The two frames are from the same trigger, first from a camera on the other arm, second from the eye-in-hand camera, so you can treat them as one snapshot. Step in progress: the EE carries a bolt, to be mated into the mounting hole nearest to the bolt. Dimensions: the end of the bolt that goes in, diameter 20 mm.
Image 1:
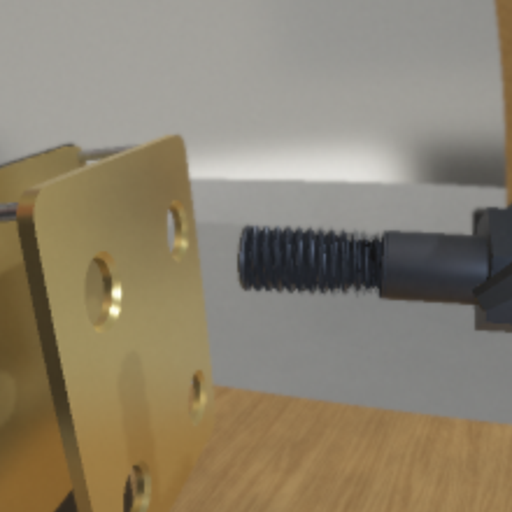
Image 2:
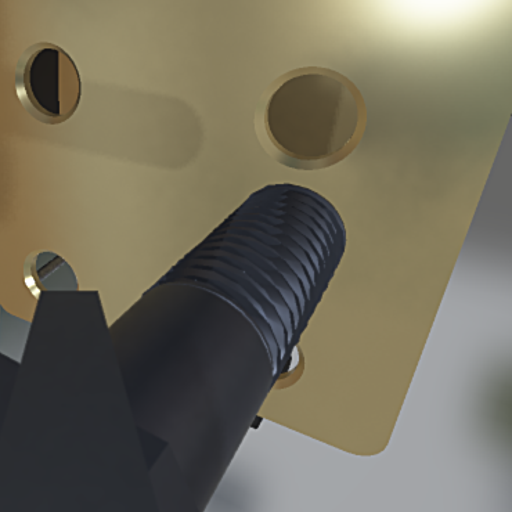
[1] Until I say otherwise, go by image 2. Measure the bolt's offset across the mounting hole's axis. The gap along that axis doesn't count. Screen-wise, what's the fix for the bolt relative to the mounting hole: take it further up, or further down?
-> Take it further up on the screen.
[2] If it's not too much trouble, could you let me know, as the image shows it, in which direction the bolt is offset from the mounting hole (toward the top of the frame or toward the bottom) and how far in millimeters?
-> Toward the bottom of the frame, 10.4 mm
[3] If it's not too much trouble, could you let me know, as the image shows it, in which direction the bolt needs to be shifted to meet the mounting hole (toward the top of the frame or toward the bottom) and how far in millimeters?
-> Toward the top of the frame, 10.4 mm
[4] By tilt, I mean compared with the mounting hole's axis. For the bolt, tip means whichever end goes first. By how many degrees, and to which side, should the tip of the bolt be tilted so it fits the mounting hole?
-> 4° to the left
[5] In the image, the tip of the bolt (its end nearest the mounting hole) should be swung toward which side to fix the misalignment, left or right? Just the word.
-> left
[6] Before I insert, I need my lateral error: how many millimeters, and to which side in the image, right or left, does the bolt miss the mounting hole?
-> 6.8 mm, right
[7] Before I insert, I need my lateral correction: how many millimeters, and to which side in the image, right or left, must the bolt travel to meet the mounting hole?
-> 6.8 mm, left
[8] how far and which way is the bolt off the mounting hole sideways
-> 6.8 mm right
